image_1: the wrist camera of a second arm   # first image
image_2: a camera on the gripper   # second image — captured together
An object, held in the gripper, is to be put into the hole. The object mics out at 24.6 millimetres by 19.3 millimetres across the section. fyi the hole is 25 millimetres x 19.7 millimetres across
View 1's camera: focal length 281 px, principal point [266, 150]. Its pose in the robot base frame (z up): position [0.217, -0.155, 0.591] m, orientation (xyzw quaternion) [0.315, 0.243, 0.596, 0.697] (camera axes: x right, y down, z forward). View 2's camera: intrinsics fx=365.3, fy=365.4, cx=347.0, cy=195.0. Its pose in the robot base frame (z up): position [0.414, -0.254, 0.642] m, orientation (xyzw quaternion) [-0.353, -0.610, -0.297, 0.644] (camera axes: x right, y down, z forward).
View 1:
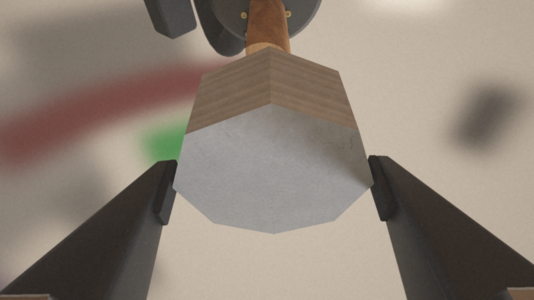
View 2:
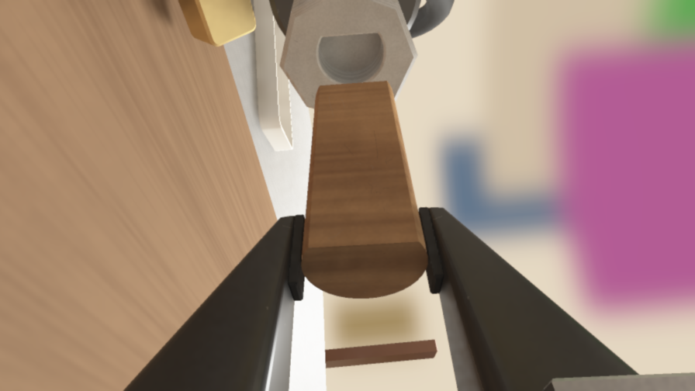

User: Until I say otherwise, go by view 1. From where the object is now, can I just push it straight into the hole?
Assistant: Yes. It's lined up and straight, so slide it straight in.
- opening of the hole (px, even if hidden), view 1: [262, 124]
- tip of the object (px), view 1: [263, 70]
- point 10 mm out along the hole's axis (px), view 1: [263, 106]
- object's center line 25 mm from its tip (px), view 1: [263, 43]
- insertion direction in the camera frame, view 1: [0.00, 0.72, -0.70]
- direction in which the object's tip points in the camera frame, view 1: [0.00, 0.72, -0.69]
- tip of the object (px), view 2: [354, 103]
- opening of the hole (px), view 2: [351, 55]
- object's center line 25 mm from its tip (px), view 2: [357, 153]
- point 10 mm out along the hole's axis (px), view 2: [351, 67]
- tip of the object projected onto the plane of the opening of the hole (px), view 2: [351, 55]
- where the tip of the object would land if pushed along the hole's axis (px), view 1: [263, 124]
